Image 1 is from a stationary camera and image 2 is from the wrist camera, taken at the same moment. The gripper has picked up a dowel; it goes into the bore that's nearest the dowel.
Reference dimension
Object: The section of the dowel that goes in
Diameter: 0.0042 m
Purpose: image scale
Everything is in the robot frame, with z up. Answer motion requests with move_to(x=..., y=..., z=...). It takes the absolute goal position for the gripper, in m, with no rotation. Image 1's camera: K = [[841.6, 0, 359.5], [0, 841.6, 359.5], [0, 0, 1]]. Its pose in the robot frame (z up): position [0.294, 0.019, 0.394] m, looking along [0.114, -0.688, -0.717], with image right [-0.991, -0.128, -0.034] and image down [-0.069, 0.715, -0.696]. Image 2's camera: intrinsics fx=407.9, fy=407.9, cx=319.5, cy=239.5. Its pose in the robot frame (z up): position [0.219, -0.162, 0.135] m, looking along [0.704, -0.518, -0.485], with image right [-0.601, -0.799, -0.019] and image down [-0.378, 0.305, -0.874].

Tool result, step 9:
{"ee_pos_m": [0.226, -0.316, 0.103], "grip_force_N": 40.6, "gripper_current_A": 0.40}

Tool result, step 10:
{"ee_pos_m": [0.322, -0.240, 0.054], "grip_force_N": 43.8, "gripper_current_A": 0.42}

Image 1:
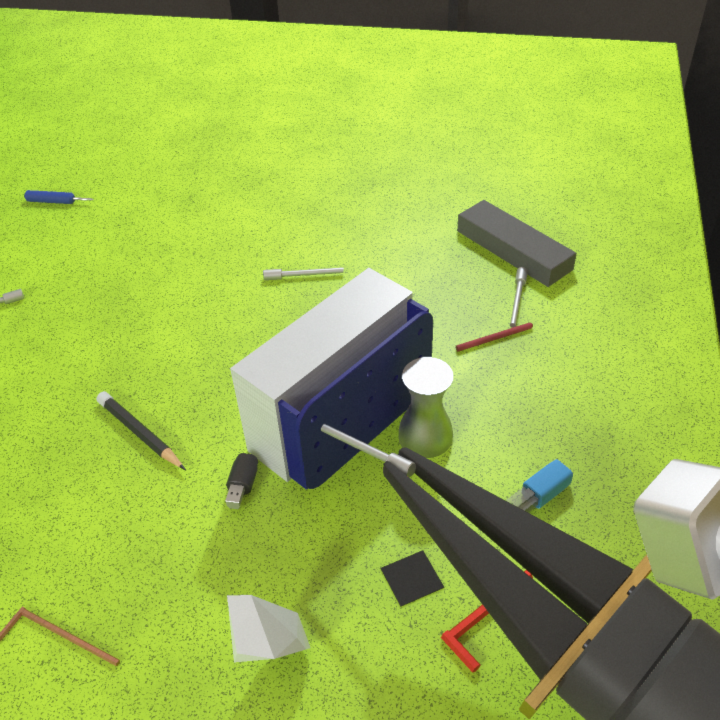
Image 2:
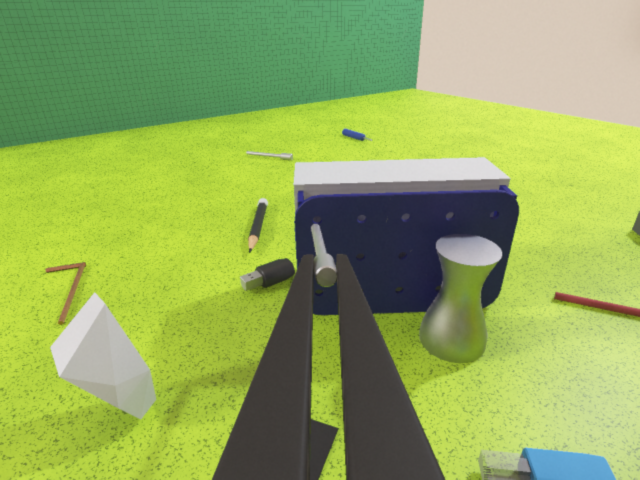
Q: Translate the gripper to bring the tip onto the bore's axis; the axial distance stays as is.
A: move_to(x=0.321, y=-0.241, z=0.054)
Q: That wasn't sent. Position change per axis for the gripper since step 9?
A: [0.096, 0.076, -0.049]
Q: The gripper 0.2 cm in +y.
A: move_to(x=0.322, y=-0.238, z=0.054)
